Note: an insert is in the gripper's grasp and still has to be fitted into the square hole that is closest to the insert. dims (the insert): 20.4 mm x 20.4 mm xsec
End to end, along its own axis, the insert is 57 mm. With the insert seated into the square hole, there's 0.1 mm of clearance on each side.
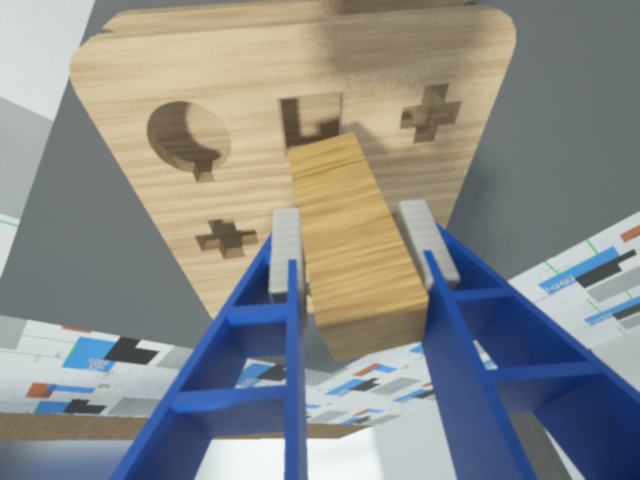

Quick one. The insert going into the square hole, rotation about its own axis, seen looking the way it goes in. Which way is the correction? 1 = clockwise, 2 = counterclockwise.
1
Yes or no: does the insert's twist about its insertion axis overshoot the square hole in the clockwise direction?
No
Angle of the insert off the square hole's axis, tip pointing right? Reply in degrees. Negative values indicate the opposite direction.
-1
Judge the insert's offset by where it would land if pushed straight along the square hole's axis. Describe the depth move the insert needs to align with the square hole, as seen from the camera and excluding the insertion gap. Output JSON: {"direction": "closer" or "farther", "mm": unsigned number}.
{"direction": "closer", "mm": 5.3}
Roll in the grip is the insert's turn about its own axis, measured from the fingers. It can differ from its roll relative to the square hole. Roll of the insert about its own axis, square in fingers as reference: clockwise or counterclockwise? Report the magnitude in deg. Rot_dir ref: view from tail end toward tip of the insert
10 deg counterclockwise
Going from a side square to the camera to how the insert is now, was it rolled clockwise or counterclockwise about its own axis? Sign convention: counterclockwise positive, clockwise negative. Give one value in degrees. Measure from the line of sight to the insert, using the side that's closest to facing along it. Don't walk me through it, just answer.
-3
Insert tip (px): (326, 168)
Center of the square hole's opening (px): (313, 127)
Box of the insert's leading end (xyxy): [287, 131, 360, 199]
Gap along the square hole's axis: 17.5 mm
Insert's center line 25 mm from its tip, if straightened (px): (341, 222)
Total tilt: 1 deg
